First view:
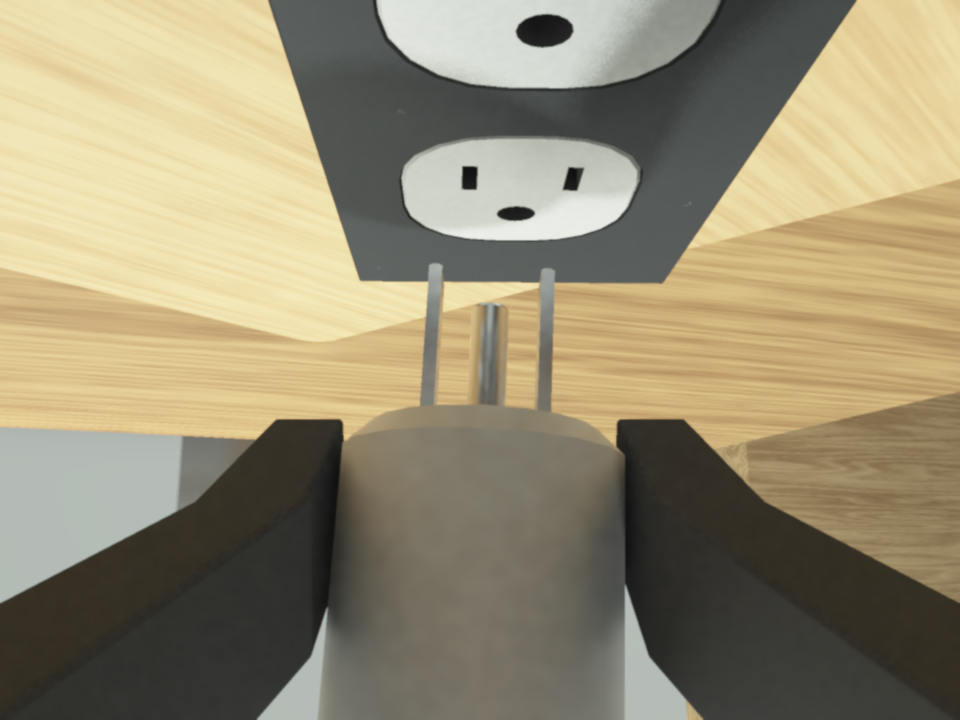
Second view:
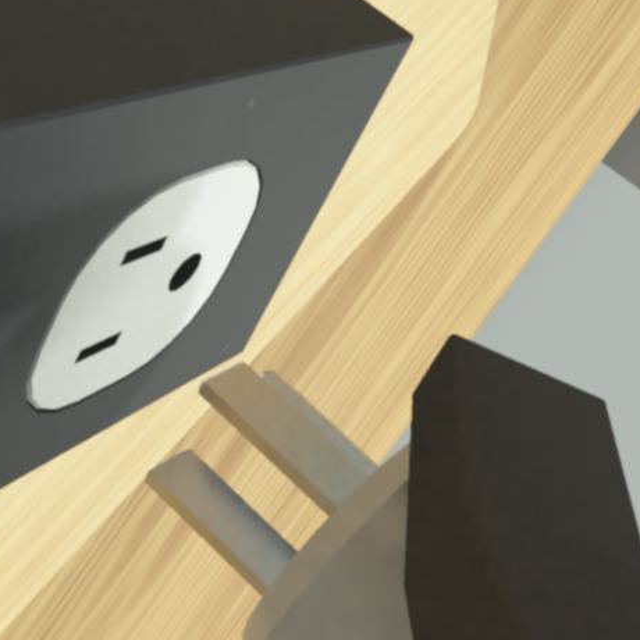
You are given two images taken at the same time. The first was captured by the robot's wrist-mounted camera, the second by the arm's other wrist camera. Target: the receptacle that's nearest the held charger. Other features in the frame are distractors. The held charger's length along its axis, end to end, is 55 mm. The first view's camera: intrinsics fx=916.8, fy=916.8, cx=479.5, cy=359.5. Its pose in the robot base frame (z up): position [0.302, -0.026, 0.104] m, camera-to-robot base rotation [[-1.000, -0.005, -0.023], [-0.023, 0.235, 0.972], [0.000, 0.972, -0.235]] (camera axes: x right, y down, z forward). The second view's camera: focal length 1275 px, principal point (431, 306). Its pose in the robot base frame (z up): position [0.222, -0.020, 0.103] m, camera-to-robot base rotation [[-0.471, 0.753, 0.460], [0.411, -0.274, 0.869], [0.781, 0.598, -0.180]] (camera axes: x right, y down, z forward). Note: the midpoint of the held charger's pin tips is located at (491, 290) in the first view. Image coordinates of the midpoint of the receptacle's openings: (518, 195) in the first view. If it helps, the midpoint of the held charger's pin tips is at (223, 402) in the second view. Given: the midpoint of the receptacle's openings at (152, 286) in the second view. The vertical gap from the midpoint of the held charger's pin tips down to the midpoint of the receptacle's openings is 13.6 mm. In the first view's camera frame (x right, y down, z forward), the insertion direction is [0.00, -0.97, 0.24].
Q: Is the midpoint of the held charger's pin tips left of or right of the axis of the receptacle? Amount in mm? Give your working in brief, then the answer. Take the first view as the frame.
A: Leading end at (491, 290), receptacle at (518, 195)
Gap along the axis ≈ 13.6 mm
Pushed straight in, it lands at (490, 186)
Its miss has a component of 27.9 px left
Scale that way ≈ 7.9 px/mm
Offset = 27.9 / 7.9 = 3.5 mm
Answer: left, 3.5 mm
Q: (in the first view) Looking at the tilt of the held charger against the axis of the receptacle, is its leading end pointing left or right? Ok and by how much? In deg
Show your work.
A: Leading end at (491, 290)
30 mm back along its center line: (479, 540)
If it were straight, that would be at (491, 542)
The difference has a component of 12.1 px left
At about 8.84 px/mm, that's 12.1 / 8.84 = 1.4 mm
Its tail end leans asin(1.4 / 30) = 3° that way, so its leading end points right
Answer: right, 3 degrees
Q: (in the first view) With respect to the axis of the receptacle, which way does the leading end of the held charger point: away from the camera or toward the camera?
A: away
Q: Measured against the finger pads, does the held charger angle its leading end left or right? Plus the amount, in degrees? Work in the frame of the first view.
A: right, 3 degrees
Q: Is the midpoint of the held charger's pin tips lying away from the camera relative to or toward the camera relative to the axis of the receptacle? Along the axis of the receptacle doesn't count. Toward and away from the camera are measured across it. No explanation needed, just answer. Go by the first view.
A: toward
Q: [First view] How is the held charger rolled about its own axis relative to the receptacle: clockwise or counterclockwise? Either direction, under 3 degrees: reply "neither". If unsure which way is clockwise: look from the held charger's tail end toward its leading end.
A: neither
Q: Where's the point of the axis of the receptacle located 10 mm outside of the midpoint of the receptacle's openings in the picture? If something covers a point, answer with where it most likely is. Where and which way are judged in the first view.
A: (519, 270)
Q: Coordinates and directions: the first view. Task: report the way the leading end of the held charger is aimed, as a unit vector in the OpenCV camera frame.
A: [0.05, -0.96, 0.28]
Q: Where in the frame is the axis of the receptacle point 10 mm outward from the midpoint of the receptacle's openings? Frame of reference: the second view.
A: (225, 345)
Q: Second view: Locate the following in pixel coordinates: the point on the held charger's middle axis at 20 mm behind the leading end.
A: (367, 538)
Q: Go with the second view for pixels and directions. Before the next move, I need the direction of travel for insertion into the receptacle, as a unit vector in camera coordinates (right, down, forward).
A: [-0.78, -0.60, 0.18]
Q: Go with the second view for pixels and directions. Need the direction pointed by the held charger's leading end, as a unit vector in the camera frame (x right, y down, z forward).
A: [-0.74, -0.65, 0.20]
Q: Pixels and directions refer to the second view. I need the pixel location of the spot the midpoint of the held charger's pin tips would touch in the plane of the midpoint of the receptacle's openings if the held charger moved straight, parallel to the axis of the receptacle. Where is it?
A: (122, 320)
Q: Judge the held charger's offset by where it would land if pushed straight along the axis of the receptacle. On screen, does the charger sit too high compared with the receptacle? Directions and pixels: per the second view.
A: No
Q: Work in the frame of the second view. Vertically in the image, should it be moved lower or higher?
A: Higher
